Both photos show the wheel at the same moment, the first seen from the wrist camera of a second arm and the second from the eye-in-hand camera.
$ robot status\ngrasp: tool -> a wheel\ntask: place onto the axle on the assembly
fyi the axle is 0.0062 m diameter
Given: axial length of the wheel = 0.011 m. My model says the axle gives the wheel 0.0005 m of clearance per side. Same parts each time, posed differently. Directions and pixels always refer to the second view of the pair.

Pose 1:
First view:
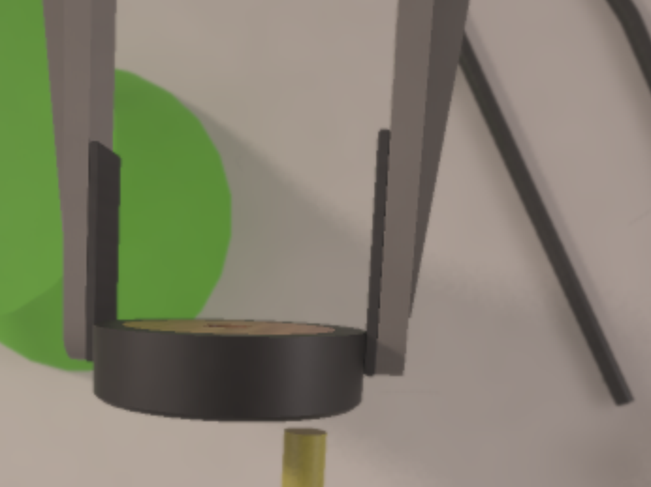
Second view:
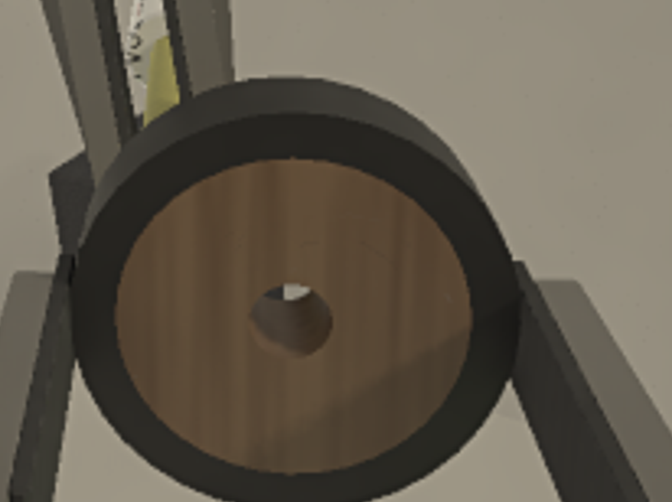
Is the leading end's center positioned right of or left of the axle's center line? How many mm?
right, 11.9 mm
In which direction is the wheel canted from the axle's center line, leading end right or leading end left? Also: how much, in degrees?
right, 0.1°
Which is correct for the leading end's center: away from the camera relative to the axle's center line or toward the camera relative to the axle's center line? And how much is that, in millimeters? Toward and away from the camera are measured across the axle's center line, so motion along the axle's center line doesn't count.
toward, 0.3 mm
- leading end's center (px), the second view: (282, 266)
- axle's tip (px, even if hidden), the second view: (159, 249)
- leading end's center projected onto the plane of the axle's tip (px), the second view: (279, 245)

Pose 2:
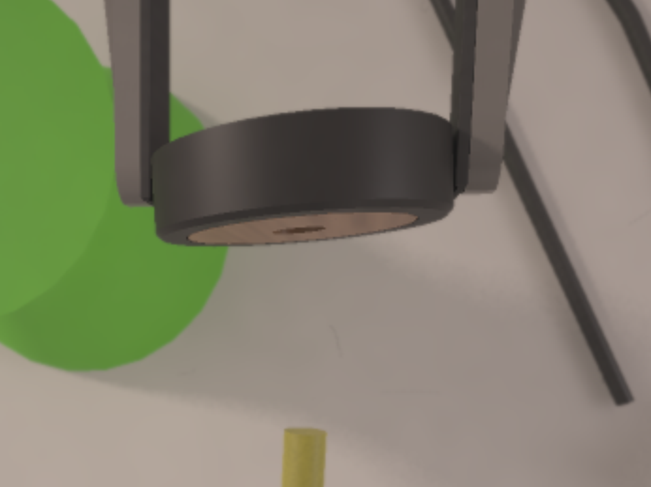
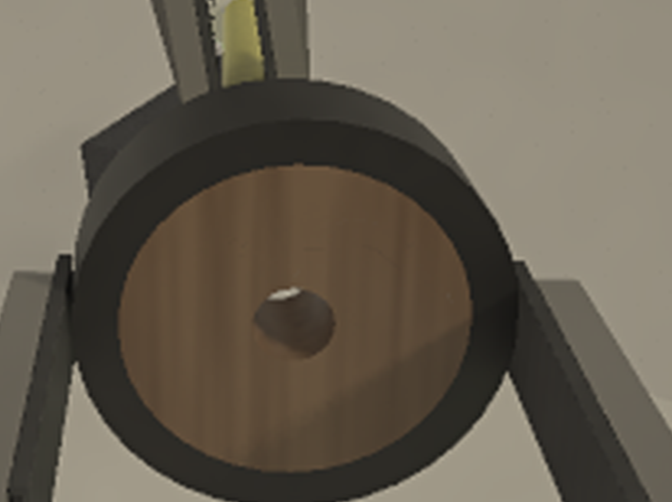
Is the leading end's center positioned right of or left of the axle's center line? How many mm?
right, 2.2 mm
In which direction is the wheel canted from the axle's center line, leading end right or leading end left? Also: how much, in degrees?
left, 5.3°
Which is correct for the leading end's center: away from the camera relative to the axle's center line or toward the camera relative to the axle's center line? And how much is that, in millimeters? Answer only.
toward, 3.7 mm
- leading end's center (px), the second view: (277, 265)
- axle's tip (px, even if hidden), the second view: (250, 173)
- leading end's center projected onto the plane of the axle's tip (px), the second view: (267, 144)

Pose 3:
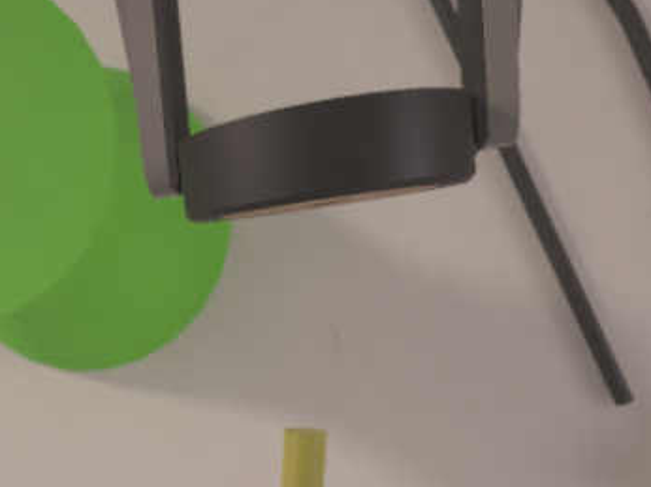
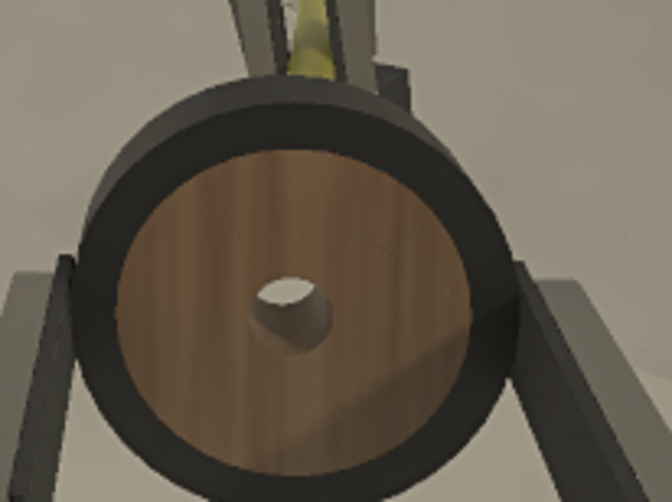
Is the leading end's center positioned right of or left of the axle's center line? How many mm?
left, 0.8 mm
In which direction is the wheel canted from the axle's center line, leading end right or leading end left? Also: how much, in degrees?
left, 7.3°
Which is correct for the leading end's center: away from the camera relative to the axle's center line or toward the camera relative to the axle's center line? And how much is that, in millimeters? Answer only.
away, 0.9 mm
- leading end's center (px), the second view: (281, 269)
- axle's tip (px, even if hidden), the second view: (304, 129)
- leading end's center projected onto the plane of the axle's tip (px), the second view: (297, 135)

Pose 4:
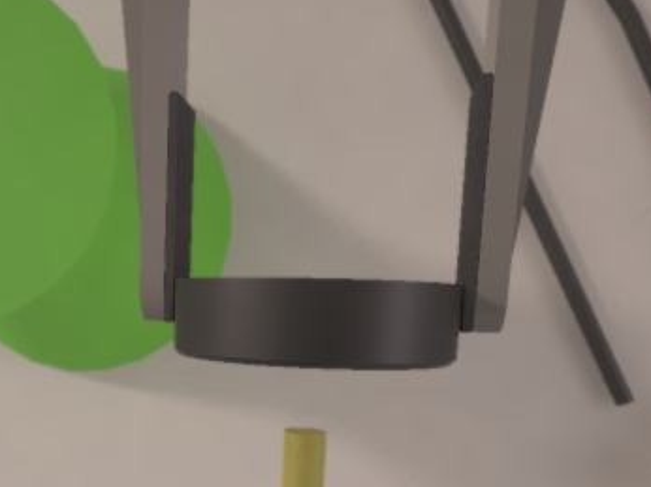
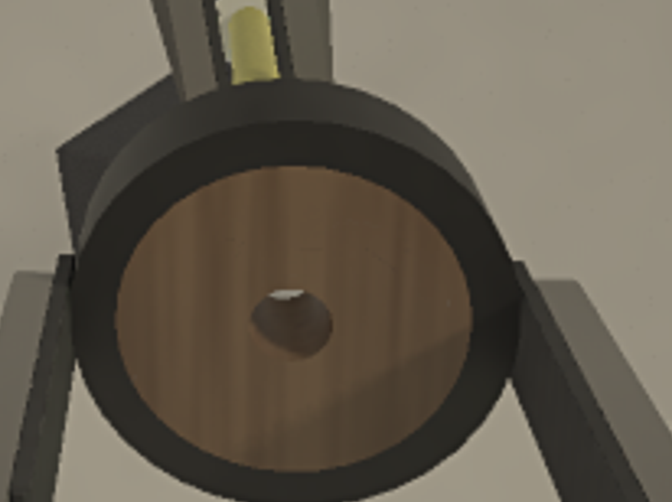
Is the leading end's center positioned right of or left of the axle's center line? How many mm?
0.0 mm
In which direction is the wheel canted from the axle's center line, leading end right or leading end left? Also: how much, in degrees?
0.0°
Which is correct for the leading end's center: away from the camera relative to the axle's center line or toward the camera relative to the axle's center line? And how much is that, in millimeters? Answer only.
0.0 mm
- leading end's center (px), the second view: (282, 265)
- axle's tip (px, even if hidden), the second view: (275, 212)
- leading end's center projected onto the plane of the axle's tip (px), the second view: (275, 212)
